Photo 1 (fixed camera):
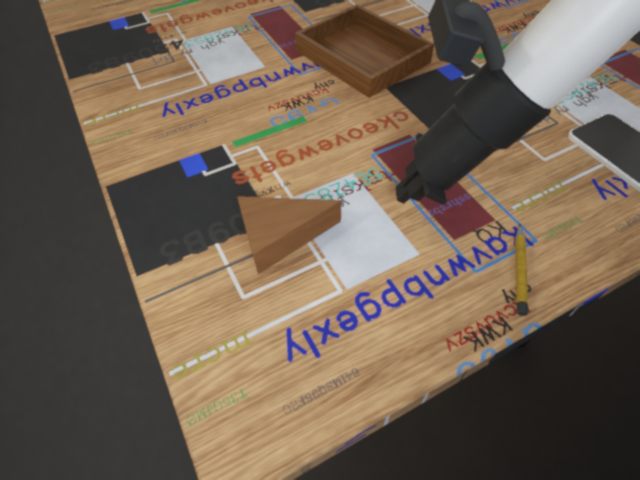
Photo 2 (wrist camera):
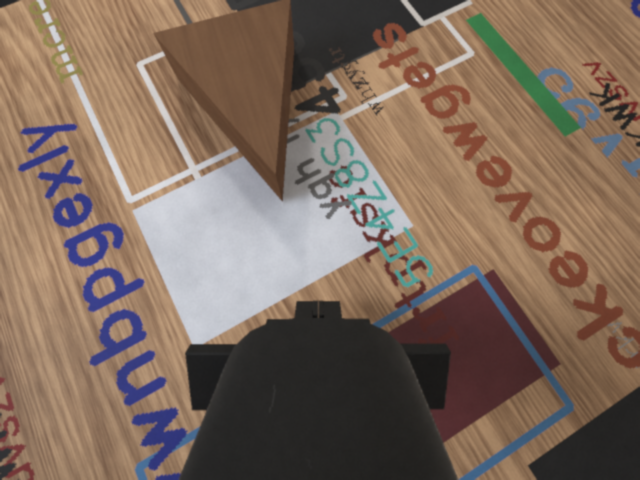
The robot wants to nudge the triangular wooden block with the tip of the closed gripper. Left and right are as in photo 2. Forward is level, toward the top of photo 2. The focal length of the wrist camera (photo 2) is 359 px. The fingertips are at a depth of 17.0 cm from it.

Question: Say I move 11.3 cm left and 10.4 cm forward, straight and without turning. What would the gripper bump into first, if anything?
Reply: Nothing

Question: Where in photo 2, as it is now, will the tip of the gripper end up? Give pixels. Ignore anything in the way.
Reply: [113, 118]

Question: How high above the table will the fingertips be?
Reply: 1.9 cm

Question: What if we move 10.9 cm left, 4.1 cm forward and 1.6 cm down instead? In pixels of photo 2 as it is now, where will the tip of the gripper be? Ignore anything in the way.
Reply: [118, 235]
